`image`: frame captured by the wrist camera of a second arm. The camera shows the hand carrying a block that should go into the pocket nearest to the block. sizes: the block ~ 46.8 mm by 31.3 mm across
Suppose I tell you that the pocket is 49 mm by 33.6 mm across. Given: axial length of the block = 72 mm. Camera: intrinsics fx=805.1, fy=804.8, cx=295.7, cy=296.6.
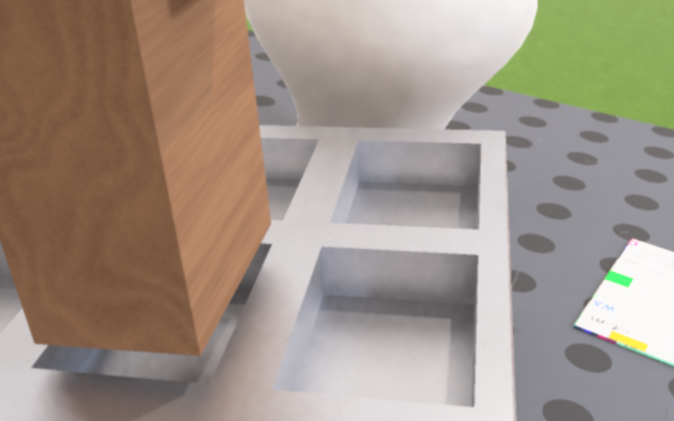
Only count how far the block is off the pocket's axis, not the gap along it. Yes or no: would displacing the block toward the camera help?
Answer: No
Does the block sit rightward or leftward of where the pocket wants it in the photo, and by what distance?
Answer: Rightward, 0.7 mm
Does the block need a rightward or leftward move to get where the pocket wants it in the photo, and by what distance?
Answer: Leftward, 0.7 mm
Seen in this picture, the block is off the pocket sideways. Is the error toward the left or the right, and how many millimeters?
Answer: Toward the right, 0.7 mm
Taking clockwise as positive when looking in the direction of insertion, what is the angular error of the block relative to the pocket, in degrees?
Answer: 2°
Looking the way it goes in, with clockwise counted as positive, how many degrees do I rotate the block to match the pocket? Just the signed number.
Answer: -2
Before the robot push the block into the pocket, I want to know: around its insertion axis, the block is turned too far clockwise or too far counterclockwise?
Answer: Too far clockwise
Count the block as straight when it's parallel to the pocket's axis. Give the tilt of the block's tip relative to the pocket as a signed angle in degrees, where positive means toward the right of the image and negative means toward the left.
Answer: +2°
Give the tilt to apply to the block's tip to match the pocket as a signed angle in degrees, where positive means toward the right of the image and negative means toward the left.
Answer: -2°
